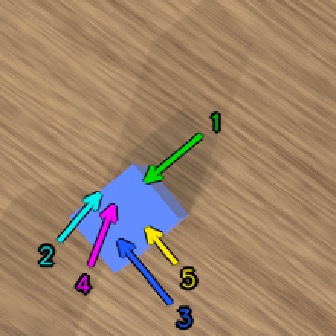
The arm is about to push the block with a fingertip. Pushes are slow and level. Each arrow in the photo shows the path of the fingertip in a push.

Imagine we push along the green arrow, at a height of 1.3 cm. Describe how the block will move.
It slides, and turns counterclockwise by about 15° (seen from above).
